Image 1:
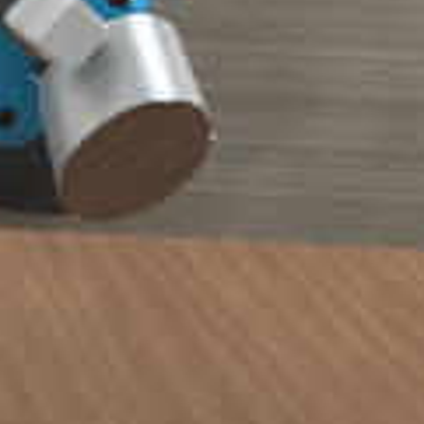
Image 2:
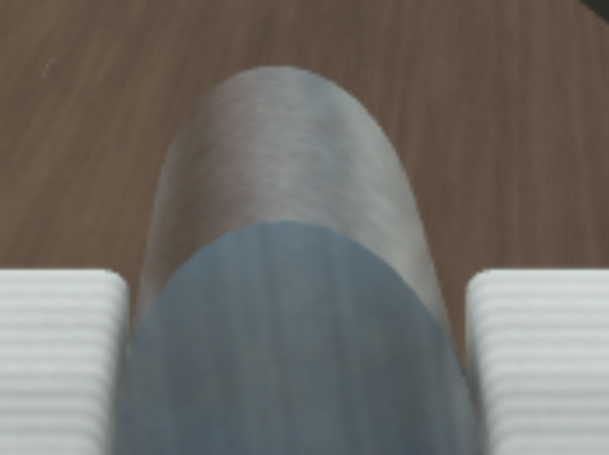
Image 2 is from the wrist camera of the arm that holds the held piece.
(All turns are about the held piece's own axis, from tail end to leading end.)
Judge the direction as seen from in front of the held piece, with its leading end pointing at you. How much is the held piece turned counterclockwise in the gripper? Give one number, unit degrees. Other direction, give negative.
-8
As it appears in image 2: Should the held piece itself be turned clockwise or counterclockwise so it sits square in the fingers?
clockwise
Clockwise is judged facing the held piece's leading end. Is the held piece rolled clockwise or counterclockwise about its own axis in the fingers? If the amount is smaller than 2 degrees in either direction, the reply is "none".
clockwise
